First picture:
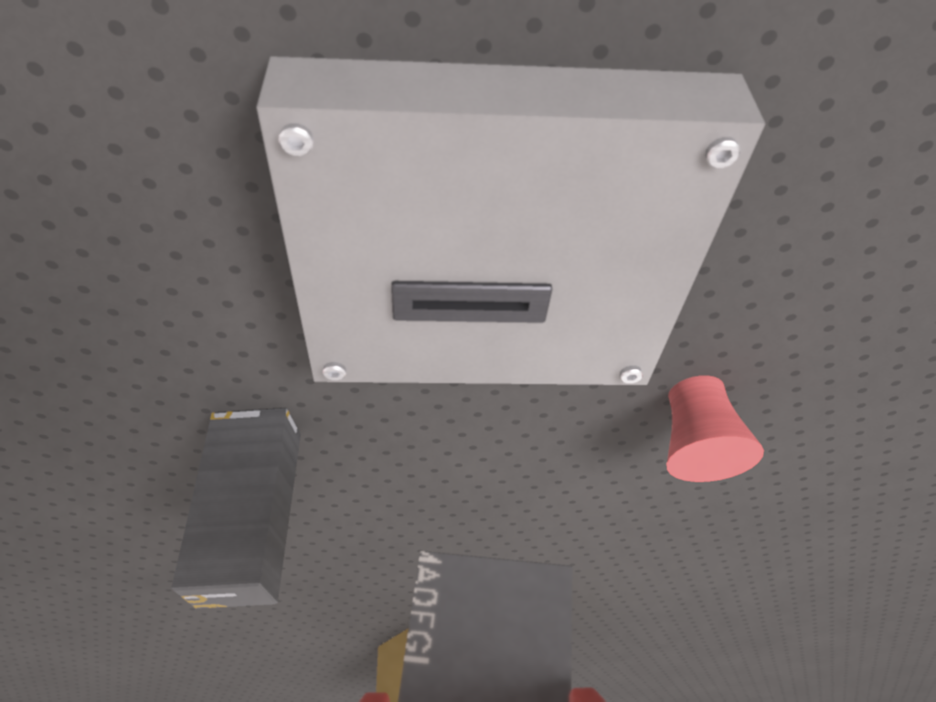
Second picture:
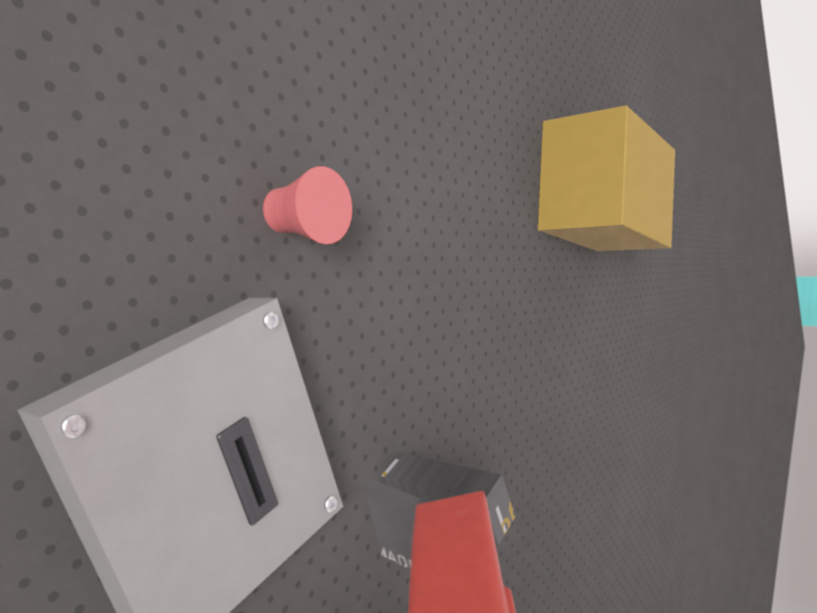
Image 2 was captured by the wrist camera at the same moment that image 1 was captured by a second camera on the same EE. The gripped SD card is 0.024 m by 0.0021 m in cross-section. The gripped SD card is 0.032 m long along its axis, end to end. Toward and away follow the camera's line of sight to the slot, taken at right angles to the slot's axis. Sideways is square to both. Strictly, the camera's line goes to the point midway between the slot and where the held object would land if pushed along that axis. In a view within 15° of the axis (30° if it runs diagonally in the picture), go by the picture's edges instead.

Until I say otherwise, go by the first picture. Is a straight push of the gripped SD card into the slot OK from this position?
No. Tilt the gripped SD card's rear end 7 degrees to the right, pivoting on its leading end. Turn it 3 degrees clockwise, as seen from its rear end. Move the gripped SD card 2.4 mm to the left and 4.0 mm further from the camera. Then slide it straight in.
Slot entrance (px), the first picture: [471, 305]
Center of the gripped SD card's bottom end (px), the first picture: [495, 560]
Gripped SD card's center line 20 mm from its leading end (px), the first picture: [484, 697]
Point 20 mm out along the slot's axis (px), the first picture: [474, 383]
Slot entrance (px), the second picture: [250, 472]
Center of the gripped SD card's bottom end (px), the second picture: [375, 517]
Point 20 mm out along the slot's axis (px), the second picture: [292, 484]
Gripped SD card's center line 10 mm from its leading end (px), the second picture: [407, 531]
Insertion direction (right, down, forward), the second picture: [-0.78, -0.02, 0.63]
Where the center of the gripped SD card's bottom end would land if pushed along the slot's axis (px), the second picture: [238, 474]
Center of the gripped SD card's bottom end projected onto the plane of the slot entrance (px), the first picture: [482, 292]
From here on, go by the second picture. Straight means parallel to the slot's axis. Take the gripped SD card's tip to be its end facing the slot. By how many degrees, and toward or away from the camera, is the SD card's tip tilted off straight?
6 degrees, toward the camera.
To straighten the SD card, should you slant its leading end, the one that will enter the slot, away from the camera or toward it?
away
